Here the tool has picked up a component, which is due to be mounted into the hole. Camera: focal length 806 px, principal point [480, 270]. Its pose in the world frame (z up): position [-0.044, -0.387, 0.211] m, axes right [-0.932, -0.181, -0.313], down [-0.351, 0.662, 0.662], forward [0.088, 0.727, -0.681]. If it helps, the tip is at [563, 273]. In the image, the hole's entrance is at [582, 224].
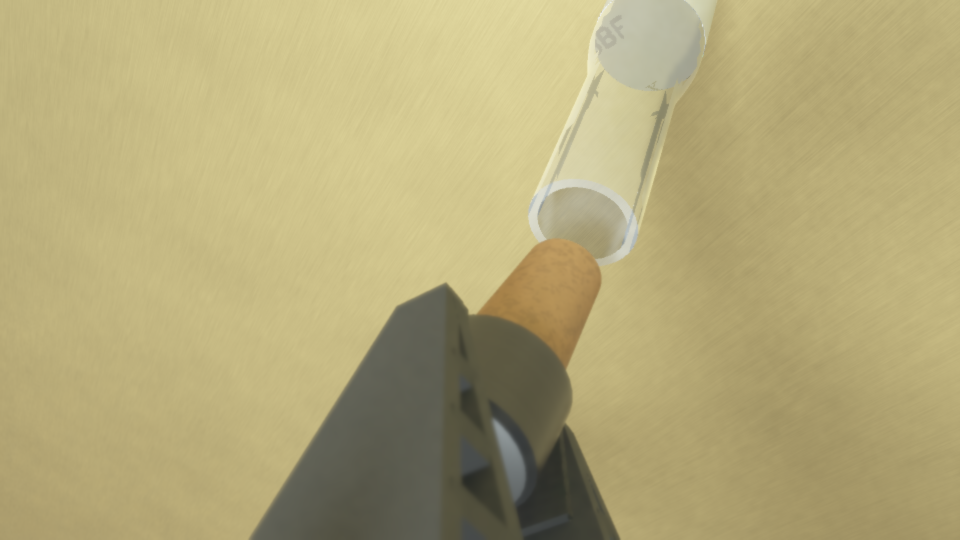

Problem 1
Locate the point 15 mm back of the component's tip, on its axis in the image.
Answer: [529, 327]
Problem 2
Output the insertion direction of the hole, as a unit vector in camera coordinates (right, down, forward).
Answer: [0.31, -0.66, 0.68]
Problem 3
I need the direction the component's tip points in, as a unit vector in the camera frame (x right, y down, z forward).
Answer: [0.39, -0.50, 0.77]
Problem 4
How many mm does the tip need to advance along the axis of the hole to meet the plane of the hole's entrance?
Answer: 12.1 mm
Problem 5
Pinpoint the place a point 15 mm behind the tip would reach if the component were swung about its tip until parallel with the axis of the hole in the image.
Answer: [537, 344]
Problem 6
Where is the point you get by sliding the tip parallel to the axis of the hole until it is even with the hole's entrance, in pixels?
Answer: [580, 224]
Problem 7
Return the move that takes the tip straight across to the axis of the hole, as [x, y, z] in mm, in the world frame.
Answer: [-0.2, -0.1, 0.0]
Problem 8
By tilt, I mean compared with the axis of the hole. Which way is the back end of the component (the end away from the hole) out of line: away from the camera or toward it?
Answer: Toward it
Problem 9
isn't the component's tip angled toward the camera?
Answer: no
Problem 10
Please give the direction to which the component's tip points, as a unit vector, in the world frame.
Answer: [-0.12, 0.16, -0.98]
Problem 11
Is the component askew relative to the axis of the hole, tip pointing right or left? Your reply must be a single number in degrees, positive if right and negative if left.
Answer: +7
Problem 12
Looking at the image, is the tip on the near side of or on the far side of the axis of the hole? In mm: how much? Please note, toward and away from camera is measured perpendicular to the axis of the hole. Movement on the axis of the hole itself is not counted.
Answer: 0.1 mm to the far side
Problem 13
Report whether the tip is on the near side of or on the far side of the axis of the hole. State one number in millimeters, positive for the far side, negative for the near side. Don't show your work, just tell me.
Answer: +0.1
